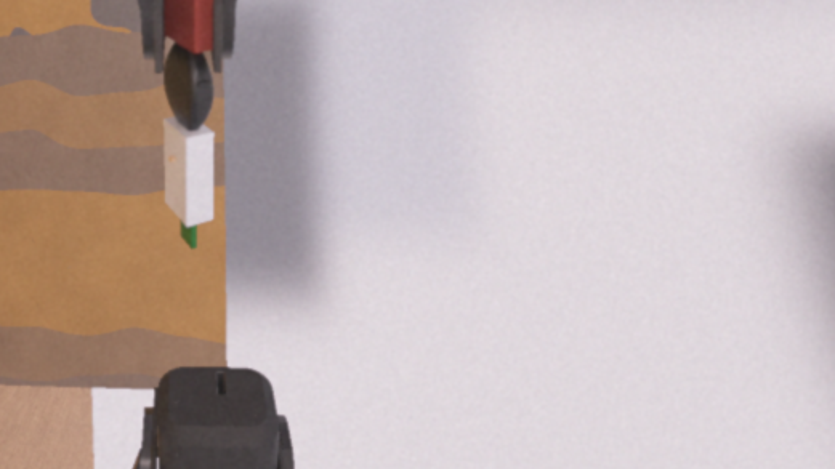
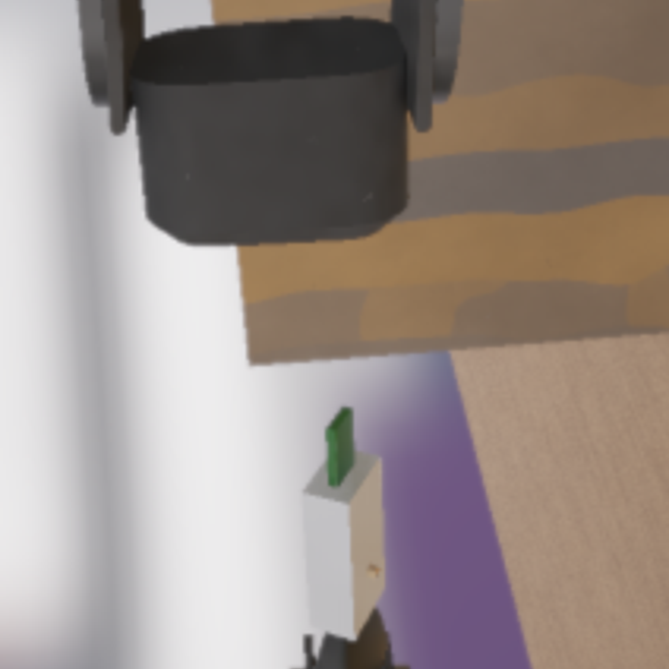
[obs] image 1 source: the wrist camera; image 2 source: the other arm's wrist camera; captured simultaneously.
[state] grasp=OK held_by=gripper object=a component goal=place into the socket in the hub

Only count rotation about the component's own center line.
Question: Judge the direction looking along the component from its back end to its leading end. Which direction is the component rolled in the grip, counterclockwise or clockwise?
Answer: counterclockwise
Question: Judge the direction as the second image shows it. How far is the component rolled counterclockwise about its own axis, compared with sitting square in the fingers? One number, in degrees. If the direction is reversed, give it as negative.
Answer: -26
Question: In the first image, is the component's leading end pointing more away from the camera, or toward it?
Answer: away
